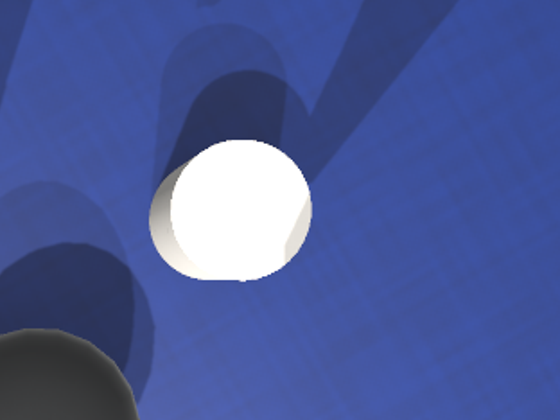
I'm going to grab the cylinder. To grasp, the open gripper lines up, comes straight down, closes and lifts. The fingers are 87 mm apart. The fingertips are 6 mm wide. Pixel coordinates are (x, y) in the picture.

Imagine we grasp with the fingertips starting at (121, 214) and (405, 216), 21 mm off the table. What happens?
It's held firmly, and lifts cleanly.
